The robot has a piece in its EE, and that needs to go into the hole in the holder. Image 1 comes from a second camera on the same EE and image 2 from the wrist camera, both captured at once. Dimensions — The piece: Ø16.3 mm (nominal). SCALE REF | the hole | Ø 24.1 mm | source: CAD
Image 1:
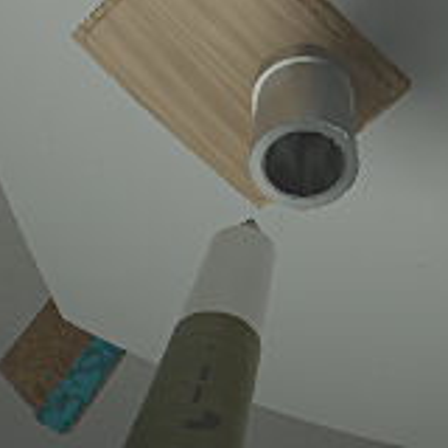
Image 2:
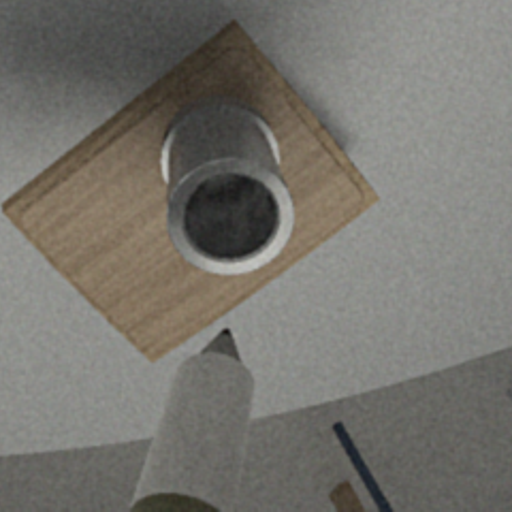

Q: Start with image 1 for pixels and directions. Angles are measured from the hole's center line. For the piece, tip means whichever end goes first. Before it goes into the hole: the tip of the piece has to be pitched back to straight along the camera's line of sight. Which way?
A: Toward the lens

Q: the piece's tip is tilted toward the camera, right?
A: no

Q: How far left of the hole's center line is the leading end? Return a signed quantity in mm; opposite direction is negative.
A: 14

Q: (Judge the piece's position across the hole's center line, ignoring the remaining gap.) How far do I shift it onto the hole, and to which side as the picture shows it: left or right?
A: 14 mm to the right

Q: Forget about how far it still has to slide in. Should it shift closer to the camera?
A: No

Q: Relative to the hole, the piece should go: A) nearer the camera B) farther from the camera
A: B

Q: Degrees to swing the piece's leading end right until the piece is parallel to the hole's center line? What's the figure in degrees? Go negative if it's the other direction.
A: -3
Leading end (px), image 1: (251, 221)
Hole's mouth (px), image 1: (304, 166)
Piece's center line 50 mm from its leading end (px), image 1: (223, 321)
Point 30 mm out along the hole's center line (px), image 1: (304, 222)
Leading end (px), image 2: (226, 330)
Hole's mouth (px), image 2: (230, 219)
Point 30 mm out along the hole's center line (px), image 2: (240, 273)
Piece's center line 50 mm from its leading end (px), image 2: (188, 488)
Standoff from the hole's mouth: 32 mm
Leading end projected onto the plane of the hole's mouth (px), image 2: (218, 265)
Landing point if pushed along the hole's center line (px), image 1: (258, 160)
